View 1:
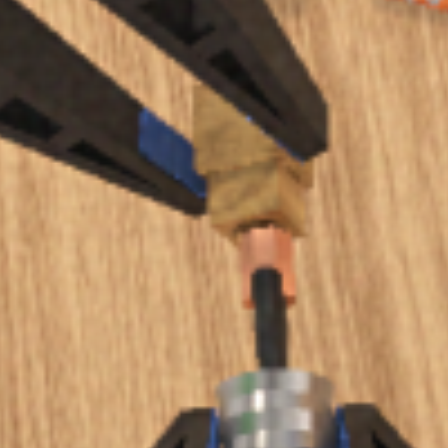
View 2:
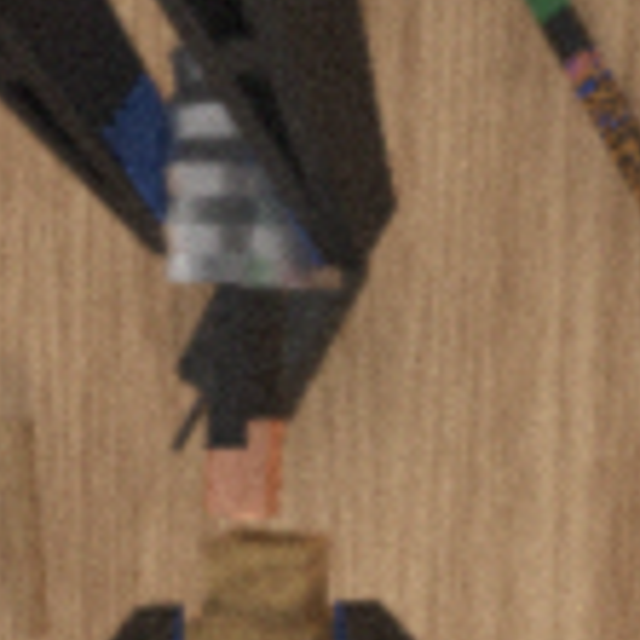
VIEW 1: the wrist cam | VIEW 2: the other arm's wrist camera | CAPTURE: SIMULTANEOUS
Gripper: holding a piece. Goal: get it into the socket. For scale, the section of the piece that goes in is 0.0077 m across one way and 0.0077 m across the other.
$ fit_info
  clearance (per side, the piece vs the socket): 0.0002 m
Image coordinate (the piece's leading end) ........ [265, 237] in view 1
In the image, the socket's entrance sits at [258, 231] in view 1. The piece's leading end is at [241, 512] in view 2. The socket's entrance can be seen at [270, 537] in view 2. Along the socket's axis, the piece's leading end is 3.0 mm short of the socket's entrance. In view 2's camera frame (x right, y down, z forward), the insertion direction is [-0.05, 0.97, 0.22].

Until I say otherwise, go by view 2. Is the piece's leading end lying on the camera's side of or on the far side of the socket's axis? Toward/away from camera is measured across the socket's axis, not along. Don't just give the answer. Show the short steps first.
View 2: tip at [241, 512], socket at [270, 537]
View 1: tip at [265, 237], socket at [258, 231]
Let g be the gap along the axis, d the offset away from view 2's camera, and s the offset to the right in view 2
s ≈ -3.3 mm
In view 2 it looks 2.5 mm out along the axis: 0.99 g + 0.17 d = 2.5
In view 1 it looks 1.0 mm across the axis (right is positive): 0.61 d - 0.79 s = 1.0
Solving: g = 3.0 mm, d = -2.6 mm
Answer: Camera's side
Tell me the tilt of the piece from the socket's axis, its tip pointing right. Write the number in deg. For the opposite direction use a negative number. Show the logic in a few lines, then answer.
Tip at [241, 512]
30 mm back along its center line: [255, 223]
If it were straight, that would be at [255, 223]
The difference has a component of 0.0 px left
At about 9.75 px/mm, that's 0.0 / 9.75 = 0.0 mm
Its tail end leans asin(0.0 / 30) = 0° that way
Answer: 0
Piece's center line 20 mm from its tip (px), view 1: [273, 366]
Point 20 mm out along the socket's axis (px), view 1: [265, 355]
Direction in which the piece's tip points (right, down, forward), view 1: [-0.04, -0.96, 0.26]
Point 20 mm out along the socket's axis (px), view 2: [280, 352]
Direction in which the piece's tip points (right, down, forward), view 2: [-0.05, 0.97, 0.22]
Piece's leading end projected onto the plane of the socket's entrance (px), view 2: [240, 540]
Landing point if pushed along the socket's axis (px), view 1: [264, 219]
